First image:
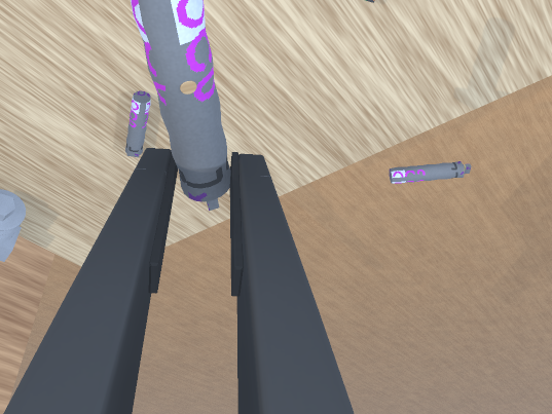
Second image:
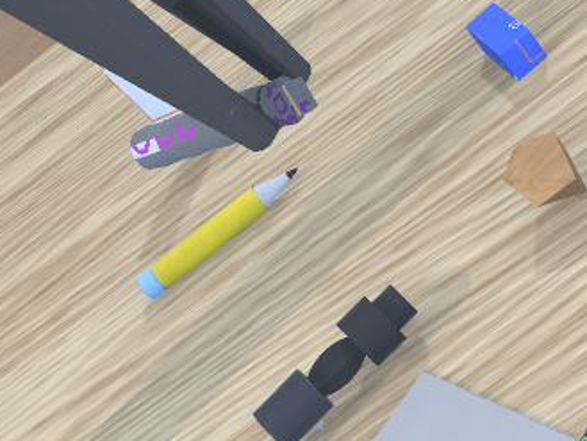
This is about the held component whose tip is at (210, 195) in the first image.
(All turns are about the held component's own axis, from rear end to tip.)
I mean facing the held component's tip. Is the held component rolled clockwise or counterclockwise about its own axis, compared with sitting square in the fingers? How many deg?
Clockwise, 17.0 deg
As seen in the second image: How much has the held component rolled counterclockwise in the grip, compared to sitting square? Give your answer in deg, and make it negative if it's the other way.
-17.0
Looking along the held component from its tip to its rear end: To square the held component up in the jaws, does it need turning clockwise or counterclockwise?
Counterclockwise
